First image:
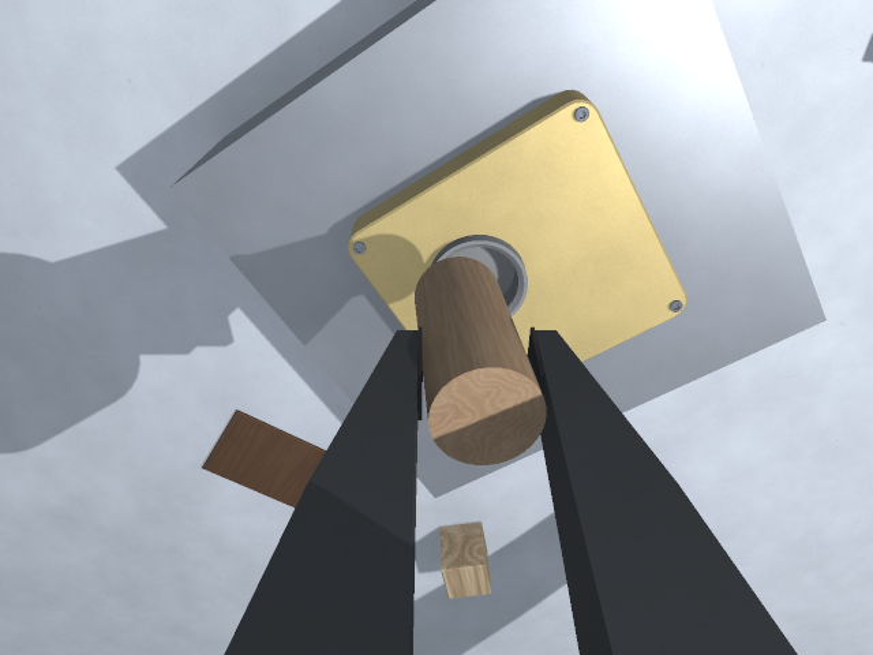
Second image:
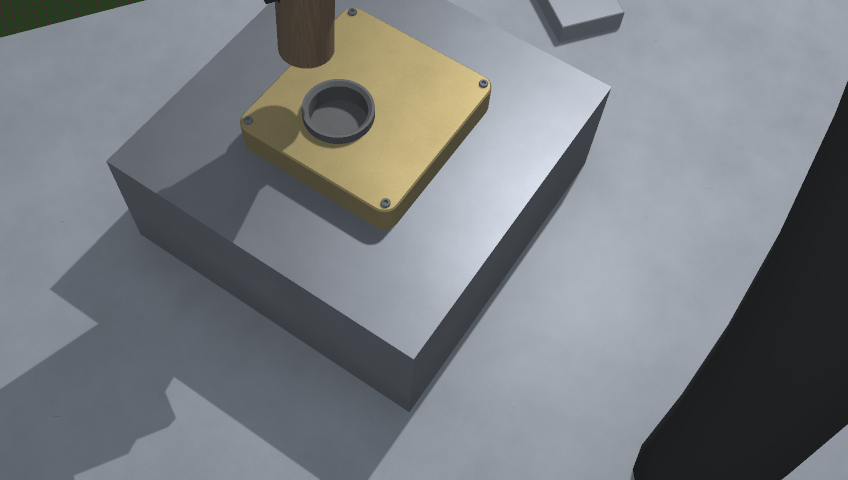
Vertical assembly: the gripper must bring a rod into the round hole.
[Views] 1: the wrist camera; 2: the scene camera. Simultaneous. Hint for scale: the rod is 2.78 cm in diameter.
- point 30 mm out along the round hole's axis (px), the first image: (483, 326)
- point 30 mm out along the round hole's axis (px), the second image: (335, 70)
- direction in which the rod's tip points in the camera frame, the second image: [-0.08, 0.55, 0.83]
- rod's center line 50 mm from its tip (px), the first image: (477, 377)
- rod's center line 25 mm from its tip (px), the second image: (305, 9)
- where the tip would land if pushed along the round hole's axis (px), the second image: (311, 92)
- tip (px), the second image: (306, 47)
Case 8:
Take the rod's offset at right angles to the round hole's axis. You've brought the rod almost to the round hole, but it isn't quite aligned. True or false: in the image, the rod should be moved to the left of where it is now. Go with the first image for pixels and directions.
False
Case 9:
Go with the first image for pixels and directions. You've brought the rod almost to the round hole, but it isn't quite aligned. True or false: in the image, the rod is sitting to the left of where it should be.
True
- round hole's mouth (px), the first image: (478, 286)
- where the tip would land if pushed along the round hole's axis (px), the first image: (453, 252)
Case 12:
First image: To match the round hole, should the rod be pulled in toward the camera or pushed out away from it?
Pushed out
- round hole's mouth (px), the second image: (338, 107)
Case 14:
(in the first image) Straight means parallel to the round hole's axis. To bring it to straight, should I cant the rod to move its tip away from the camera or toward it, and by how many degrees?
Tip toward the camera, 2°
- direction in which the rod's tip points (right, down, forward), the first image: [-0.07, -0.47, 0.88]
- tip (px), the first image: (457, 296)
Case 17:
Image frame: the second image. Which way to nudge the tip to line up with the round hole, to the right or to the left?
right
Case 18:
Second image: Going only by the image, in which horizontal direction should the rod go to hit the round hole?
Rightward
